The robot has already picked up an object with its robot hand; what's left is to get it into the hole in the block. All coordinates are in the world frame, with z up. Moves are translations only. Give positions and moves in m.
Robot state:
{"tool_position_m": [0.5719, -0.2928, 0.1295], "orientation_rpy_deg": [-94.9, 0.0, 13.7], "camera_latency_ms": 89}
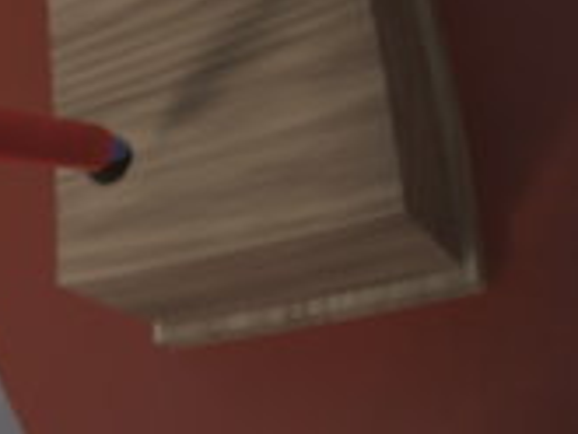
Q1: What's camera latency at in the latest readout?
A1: 89 ms

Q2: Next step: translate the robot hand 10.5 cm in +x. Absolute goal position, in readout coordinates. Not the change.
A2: [0.6769, -0.2928, 0.1295]

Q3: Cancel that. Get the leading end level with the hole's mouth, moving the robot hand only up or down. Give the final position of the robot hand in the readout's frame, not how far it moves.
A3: [0.5719, -0.2928, 0.1254]
